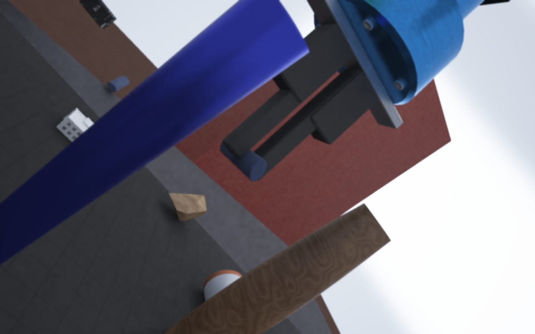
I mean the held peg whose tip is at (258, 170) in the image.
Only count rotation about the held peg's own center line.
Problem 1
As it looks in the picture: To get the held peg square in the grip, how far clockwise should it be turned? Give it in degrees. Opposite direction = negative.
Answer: 19
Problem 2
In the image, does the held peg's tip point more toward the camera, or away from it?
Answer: toward
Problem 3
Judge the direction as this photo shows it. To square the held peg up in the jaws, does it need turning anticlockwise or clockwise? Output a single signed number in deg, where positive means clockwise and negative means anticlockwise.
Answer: 19
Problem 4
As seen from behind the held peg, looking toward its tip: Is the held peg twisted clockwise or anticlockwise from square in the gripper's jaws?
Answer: clockwise
